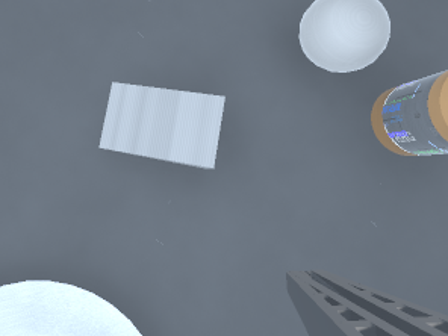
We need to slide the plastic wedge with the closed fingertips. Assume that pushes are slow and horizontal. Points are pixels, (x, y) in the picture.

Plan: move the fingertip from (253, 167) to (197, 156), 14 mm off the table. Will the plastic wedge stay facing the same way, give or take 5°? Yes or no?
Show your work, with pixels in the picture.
In the picture, it goes mostly left.
The center of mass is at (174, 126).
The push's line passes below the center of mass.
Pushing left, below the center of mass, turns it clockwise.
Answer: No
